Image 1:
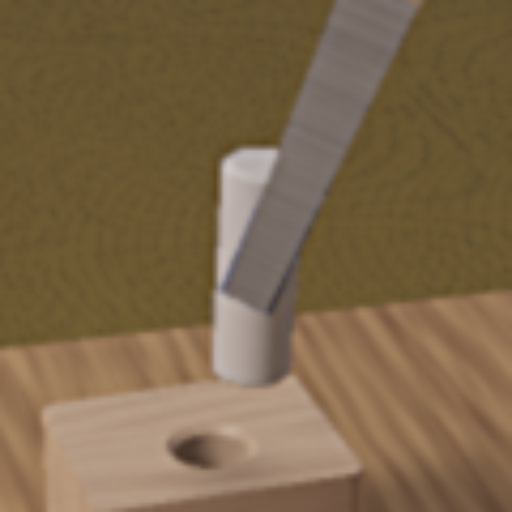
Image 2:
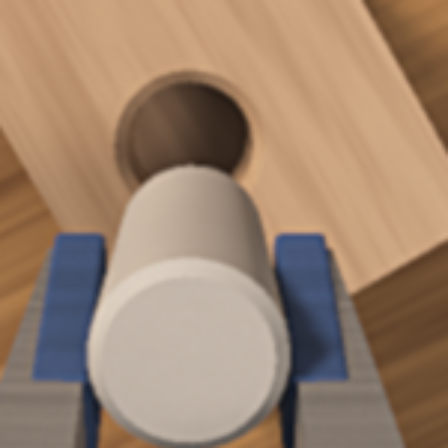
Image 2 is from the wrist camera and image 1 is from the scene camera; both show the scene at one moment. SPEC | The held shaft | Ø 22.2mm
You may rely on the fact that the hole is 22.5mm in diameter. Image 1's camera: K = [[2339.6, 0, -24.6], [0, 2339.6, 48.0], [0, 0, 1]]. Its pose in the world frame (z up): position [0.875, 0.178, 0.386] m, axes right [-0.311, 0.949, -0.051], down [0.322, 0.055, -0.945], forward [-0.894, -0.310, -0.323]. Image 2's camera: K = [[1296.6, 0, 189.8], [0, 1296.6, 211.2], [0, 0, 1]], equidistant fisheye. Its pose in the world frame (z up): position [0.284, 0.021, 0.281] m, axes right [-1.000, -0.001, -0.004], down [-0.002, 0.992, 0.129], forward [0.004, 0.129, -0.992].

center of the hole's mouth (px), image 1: [211, 446]
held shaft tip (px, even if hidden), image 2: [192, 234]
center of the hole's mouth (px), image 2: [189, 145]
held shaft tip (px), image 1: [251, 372]
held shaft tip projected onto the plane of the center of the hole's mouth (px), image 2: [192, 213]
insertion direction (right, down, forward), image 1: [0.05, 0.95, 0.32]
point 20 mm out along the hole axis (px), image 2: [189, 155]

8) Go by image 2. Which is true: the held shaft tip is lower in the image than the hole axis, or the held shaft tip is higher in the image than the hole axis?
lower

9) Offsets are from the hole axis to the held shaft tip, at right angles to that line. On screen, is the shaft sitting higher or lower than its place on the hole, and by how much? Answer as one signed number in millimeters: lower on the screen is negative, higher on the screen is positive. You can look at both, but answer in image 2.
-11.9 mm
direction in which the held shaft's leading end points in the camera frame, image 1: [-0.01, 0.94, 0.35]
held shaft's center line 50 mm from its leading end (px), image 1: [260, 211]

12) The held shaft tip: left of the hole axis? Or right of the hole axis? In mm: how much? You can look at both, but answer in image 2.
right, 0.5 mm
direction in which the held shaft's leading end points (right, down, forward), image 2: [0.01, -0.19, 0.98]
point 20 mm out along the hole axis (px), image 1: [210, 384]
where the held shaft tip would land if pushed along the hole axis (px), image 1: [252, 449]

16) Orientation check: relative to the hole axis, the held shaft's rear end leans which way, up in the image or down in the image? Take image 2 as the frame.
down

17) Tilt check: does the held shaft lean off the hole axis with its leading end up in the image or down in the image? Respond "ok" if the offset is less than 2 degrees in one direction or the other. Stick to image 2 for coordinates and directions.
up
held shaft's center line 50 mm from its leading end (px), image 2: [189, 323]
